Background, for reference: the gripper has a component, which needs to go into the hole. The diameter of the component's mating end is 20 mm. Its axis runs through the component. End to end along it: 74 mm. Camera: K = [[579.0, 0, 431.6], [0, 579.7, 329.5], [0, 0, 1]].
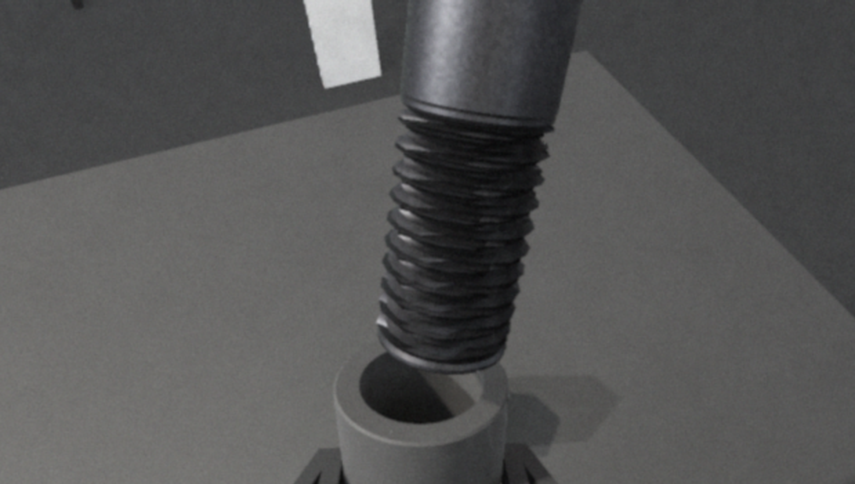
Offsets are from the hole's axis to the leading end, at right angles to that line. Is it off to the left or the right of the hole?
right

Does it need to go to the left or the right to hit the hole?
left

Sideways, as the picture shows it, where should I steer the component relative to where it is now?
Further left

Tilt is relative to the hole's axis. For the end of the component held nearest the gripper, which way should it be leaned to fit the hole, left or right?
left

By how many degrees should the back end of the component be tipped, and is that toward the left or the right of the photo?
8°, toward the left.

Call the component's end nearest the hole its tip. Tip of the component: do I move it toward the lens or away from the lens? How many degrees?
Away from the lens, 6°

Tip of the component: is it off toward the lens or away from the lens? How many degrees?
Toward the lens, 6°

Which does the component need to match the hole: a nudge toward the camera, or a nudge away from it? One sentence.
It needs a nudge away from the camera.

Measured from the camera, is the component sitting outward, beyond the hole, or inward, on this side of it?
Inward
